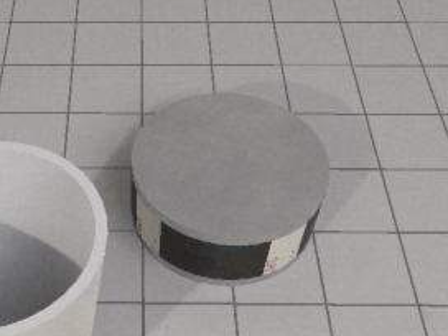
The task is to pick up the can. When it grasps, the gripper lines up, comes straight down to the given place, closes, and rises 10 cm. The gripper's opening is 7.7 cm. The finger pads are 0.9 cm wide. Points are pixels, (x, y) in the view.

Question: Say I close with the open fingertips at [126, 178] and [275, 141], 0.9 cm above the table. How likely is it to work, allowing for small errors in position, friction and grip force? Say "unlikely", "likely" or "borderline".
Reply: borderline
